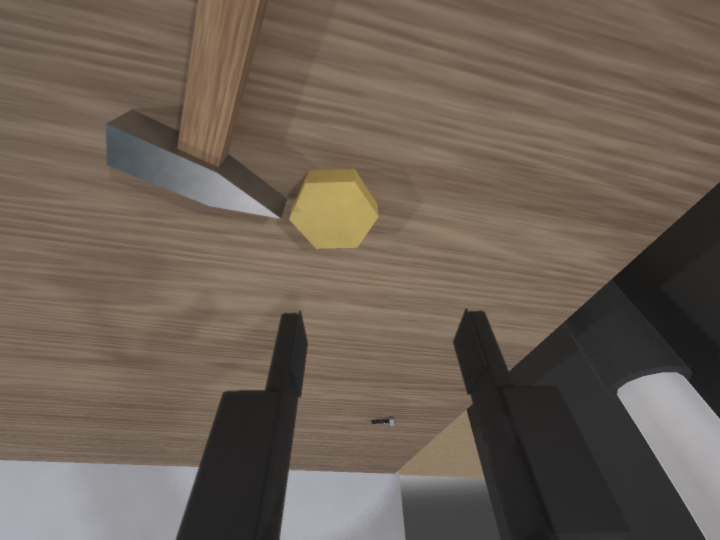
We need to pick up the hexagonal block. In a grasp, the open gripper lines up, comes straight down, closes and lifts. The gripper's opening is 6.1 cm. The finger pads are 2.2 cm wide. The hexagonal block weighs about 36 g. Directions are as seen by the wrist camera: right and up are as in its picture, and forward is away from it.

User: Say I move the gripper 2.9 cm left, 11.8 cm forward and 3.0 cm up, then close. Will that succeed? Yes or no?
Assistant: No

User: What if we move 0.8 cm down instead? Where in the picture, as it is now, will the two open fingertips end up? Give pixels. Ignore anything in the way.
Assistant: (304, 346) and (458, 344)

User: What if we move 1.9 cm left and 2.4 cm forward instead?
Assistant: (274, 317) and (403, 316)
